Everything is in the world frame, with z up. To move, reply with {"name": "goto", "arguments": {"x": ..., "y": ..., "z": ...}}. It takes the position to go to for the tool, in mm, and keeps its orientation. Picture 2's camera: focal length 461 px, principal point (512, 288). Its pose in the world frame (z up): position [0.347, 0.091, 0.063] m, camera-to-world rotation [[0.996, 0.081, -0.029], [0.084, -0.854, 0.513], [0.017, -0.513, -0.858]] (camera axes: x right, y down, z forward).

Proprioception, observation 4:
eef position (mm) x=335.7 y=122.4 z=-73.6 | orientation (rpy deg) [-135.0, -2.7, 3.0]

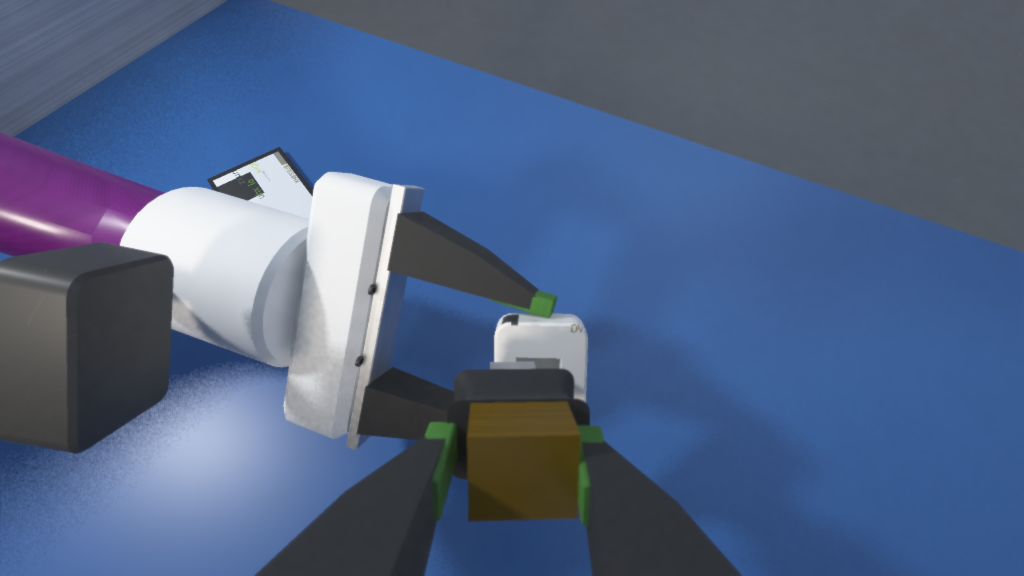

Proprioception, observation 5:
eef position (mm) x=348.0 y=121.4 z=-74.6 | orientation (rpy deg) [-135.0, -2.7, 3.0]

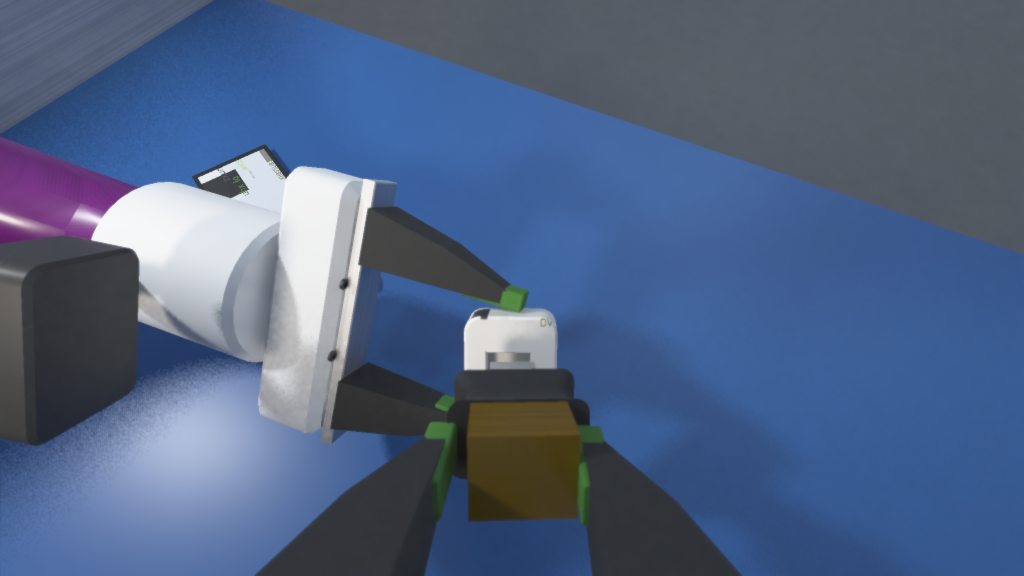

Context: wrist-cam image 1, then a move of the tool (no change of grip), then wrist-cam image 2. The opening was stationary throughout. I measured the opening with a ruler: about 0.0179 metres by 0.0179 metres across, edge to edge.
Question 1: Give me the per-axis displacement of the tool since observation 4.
x=12.3 y=-1.0 z=-1.0

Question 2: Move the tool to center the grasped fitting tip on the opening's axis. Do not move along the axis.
{"name": "goto", "arguments": {"x": 346.1, "y": 121.3, "z": -74.7}}

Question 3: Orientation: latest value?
[-135.0, -2.7, 3.0]
